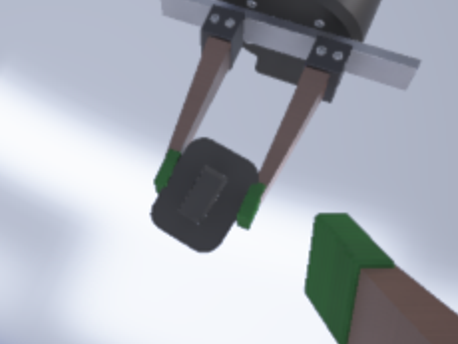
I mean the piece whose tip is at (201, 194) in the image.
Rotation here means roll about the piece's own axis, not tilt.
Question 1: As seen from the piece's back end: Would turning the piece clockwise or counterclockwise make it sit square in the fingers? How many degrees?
9 degrees clockwise

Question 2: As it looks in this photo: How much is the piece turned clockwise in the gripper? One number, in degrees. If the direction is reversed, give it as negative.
9
